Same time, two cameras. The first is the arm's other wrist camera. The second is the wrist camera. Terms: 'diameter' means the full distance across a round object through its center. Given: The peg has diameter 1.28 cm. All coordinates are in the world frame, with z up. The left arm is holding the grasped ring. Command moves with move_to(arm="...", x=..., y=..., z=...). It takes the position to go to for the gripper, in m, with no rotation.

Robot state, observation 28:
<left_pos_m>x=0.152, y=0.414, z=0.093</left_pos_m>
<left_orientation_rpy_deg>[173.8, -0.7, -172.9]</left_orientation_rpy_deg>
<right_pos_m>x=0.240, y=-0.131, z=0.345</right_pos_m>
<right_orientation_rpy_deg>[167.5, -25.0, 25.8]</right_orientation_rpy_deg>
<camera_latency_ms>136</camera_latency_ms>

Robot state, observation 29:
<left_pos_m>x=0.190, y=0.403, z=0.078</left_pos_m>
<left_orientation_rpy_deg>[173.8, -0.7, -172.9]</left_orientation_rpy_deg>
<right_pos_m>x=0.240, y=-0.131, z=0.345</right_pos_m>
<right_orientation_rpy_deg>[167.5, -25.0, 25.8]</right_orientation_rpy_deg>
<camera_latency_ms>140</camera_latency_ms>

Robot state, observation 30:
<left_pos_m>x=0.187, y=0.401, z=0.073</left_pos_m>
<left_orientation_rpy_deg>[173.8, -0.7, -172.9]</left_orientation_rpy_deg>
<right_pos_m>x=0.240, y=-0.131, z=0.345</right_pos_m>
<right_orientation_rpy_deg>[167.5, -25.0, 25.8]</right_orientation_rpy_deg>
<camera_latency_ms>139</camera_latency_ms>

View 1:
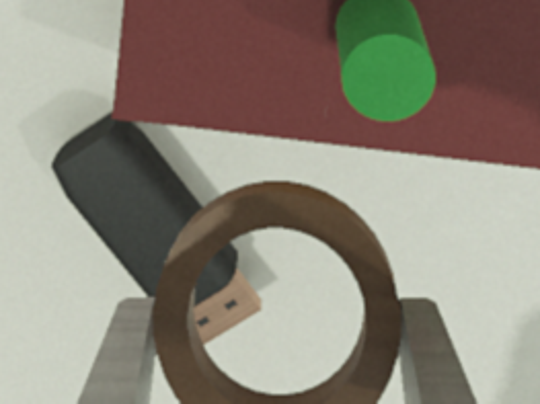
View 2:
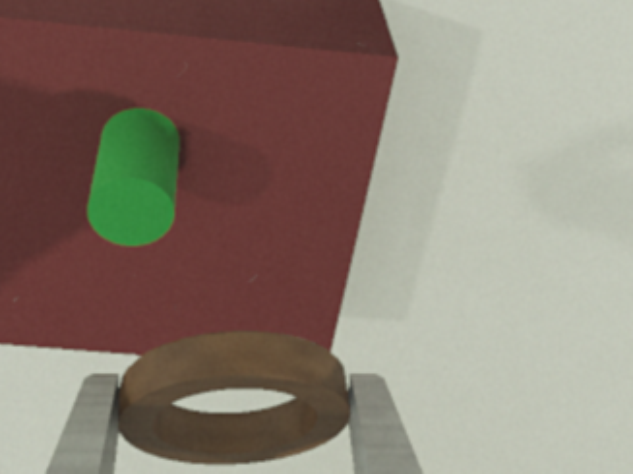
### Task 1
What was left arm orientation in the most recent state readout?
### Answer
[173.8, -0.7, -172.9]

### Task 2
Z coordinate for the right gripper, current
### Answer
0.345 m
